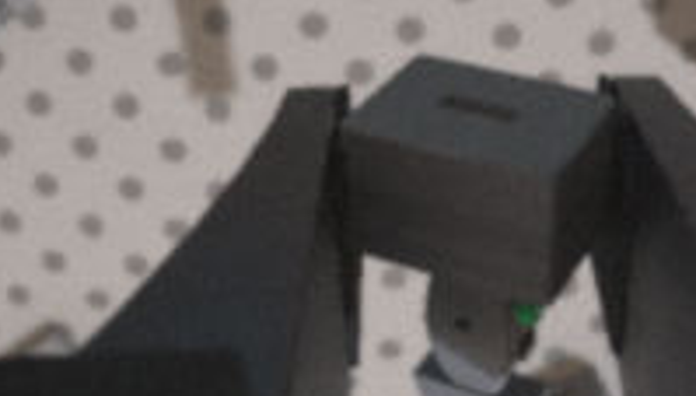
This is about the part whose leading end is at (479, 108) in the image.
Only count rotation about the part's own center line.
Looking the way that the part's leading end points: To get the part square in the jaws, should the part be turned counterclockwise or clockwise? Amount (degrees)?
29 degrees clockwise

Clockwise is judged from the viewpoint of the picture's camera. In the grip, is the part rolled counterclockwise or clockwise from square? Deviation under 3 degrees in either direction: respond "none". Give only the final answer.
Clockwise

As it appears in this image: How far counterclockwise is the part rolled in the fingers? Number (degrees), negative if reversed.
-29

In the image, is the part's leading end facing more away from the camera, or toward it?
Toward
